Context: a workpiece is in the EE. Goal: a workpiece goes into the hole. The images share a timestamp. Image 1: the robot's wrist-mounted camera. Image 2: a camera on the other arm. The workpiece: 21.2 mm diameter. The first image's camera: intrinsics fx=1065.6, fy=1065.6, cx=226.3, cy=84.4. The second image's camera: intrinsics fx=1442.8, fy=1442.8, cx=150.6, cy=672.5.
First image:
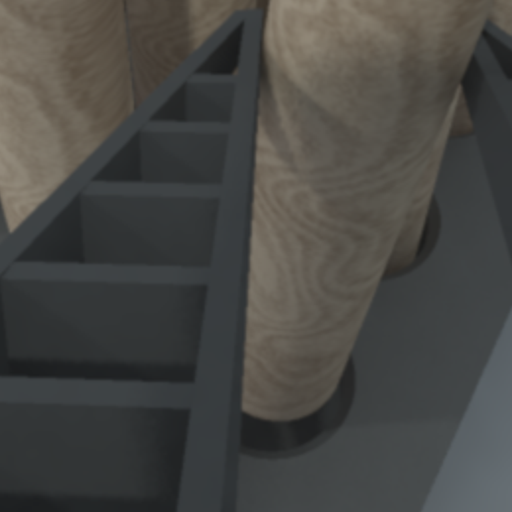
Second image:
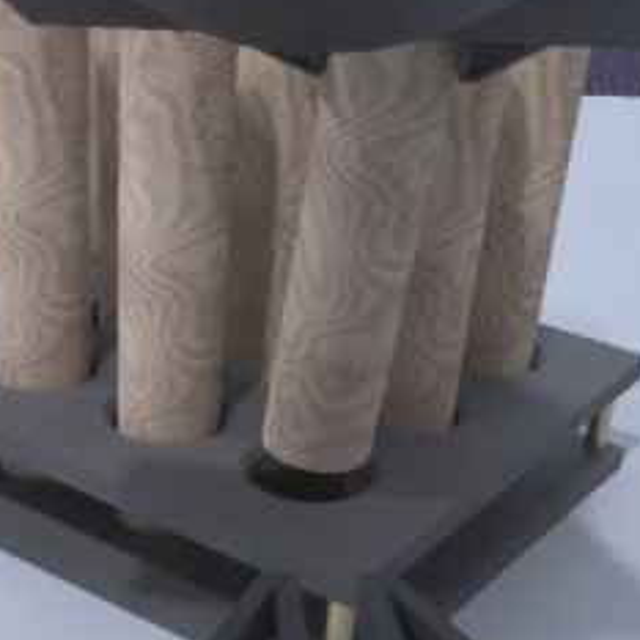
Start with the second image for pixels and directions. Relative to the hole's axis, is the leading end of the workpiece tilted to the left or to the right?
Left

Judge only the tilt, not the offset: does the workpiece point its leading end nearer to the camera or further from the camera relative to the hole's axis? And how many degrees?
0 degrees

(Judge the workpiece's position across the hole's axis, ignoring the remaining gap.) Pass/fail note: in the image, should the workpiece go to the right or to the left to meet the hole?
To the left

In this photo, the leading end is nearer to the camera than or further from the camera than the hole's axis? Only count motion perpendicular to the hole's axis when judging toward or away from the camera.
Further
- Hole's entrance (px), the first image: (270, 374)
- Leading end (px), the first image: (275, 355)
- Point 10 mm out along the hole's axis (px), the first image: (272, 346)
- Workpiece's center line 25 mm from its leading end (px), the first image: (297, 277)
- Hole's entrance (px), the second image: (309, 467)
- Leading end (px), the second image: (315, 444)
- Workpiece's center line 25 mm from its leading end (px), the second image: (339, 324)
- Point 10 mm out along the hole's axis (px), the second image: (314, 421)
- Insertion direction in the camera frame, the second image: [-0.02, 0.79, 0.61]
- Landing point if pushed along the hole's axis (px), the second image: (313, 464)
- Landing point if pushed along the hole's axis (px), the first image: (274, 367)
